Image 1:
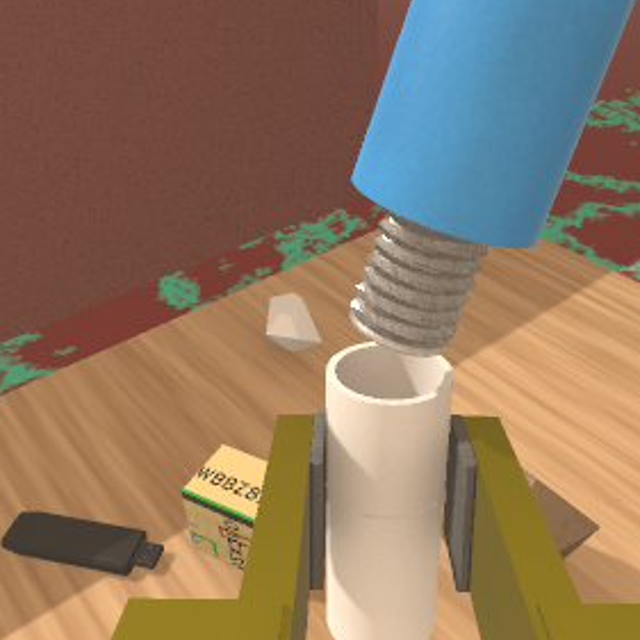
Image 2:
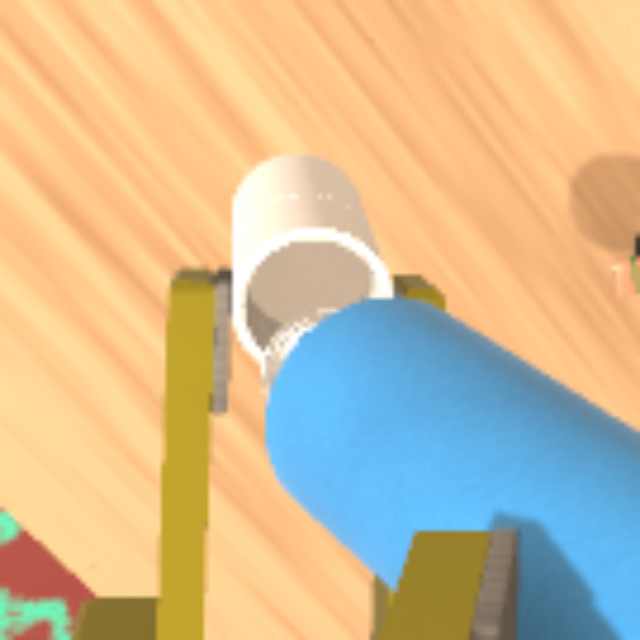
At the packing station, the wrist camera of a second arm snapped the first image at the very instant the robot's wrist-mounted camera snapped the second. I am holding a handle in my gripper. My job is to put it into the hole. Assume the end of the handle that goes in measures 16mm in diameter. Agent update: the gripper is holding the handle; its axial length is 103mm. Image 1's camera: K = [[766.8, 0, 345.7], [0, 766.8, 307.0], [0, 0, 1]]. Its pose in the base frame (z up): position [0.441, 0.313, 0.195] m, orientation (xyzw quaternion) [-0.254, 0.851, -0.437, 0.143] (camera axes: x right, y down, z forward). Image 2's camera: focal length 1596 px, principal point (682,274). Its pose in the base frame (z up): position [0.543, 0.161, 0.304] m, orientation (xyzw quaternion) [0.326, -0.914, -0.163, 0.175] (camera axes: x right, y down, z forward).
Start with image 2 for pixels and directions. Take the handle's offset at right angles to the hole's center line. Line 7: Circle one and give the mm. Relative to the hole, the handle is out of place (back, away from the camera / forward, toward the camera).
Back, away from the camera, 5.2 mm
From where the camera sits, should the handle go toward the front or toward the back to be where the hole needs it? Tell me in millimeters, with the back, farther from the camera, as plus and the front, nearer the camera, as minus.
-5.2 mm
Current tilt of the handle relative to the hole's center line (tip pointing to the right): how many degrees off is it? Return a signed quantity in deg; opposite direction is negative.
-17
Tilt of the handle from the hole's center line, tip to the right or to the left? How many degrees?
left, 17°
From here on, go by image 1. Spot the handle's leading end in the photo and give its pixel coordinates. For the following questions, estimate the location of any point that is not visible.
(398,331)
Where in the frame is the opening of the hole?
(389,370)
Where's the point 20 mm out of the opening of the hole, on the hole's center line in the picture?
(394,252)
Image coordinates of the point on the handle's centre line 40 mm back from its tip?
(499,59)
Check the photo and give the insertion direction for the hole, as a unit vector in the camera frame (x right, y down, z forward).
[-0.01, 0.90, 0.43]
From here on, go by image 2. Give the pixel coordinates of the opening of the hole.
(313,305)
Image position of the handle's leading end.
(321,367)
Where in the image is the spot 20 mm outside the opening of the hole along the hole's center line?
(321,351)
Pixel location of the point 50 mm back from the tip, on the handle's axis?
(500,502)
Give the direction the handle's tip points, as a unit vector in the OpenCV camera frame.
[-0.53, -0.21, 0.82]
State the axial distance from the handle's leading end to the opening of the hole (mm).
9.6 mm
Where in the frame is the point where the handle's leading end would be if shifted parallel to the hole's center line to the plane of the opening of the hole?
(317,344)
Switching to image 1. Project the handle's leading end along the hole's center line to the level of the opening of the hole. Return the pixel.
(395,387)
